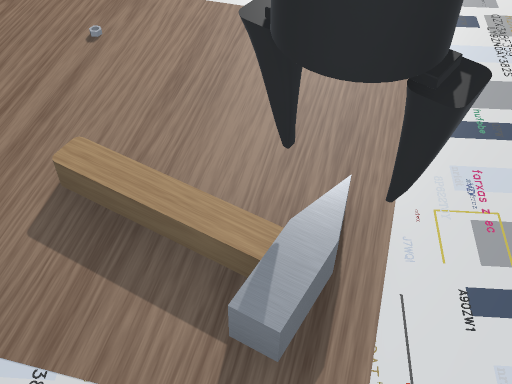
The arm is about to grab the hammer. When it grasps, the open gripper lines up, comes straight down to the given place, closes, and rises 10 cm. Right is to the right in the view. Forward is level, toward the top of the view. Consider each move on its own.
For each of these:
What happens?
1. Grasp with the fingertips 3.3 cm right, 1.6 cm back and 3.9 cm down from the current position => A finger hits the hammer on the way in.
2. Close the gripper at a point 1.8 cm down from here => The fingers miss it, and close on air.
